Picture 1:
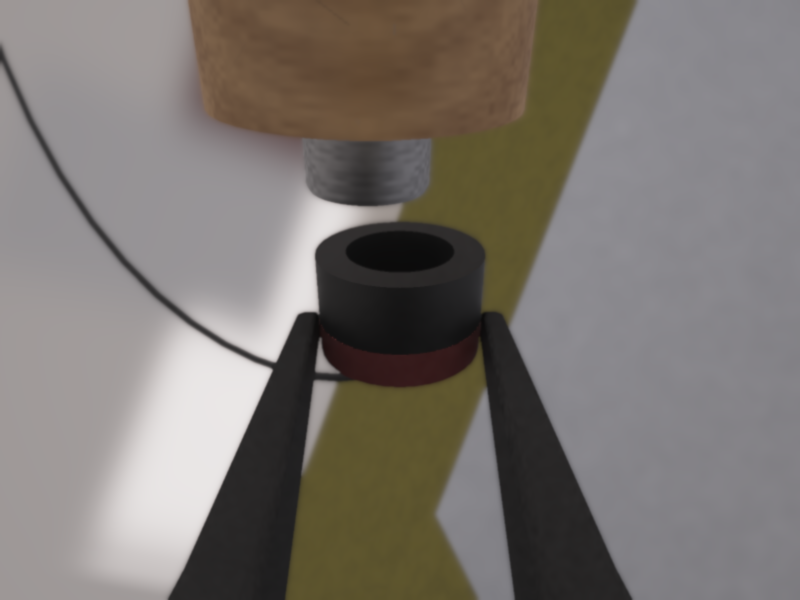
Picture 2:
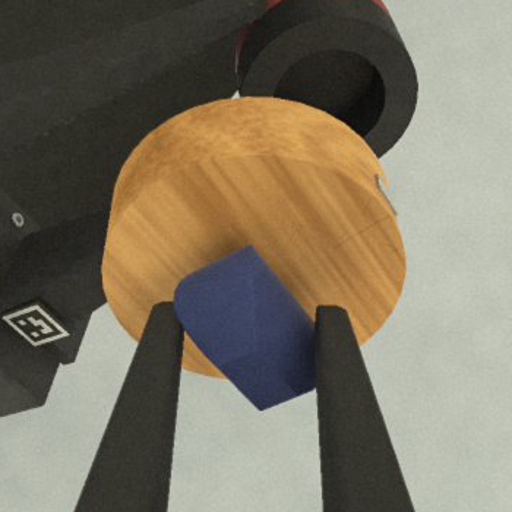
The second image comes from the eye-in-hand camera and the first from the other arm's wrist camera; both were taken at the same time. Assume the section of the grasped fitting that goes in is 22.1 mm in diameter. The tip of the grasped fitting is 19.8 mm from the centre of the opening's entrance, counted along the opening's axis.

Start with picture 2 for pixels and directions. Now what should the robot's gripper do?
Move the grasped fitting 19 mm right and 1 mm toward the camera. Then push it straight in.
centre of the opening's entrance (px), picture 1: (399, 249)
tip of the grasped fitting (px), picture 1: (367, 186)
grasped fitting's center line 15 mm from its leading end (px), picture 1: (366, 98)
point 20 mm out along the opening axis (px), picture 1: (399, 160)
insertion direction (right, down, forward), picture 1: [0.00, 0.89, 0.46]
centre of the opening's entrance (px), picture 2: (328, 102)
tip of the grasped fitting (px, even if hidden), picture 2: (248, 173)
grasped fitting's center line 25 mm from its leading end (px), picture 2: (252, 255)
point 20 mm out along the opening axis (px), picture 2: (342, 151)
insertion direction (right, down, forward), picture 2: [-0.03, -0.63, 0.77]
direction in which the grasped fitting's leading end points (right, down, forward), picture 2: [0.00, -0.66, 0.75]
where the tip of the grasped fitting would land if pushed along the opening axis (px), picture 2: (243, 124)
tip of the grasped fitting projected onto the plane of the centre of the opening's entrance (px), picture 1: (370, 285)

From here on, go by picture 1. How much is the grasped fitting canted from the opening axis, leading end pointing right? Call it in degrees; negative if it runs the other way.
-1

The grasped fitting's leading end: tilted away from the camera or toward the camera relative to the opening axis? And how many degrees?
away, 2°
